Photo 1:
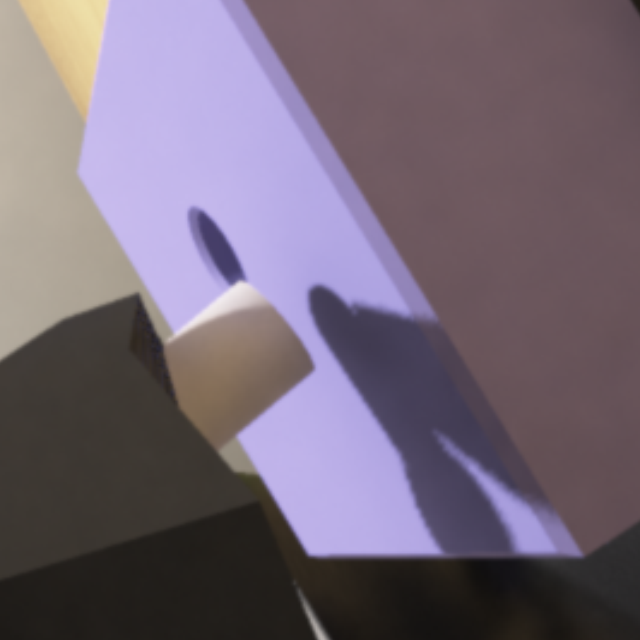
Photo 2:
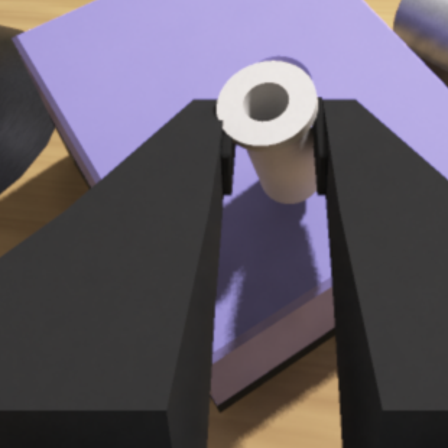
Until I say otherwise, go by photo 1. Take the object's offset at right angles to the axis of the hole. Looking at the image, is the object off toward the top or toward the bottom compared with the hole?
It's off toward the bottom of the image.

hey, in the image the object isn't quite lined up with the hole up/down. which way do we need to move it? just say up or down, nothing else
up

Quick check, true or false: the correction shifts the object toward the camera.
False

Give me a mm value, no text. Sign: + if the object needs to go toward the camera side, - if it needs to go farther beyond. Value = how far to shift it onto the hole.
-23

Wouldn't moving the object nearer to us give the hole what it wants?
No

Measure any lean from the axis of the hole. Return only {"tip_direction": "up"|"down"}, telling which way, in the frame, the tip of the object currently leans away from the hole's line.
{"tip_direction": "up"}

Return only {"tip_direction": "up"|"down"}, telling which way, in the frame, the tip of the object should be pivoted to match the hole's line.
{"tip_direction": "down"}

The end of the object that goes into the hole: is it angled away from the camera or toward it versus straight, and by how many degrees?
Toward the camera, 5°

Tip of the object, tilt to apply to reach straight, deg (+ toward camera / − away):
-5°

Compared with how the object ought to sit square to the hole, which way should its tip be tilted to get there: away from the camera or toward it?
Away from the camera
